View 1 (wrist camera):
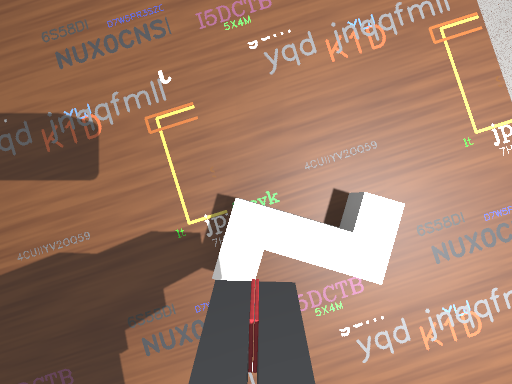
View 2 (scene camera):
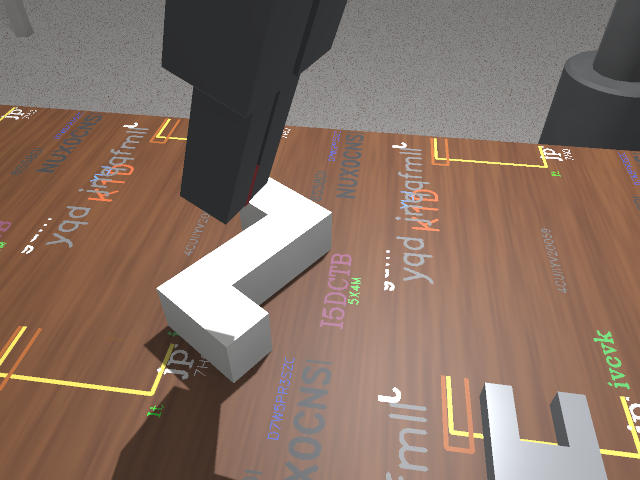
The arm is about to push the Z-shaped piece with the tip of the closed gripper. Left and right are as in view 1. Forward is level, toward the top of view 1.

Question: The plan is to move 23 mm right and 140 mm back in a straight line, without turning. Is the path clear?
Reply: Yes
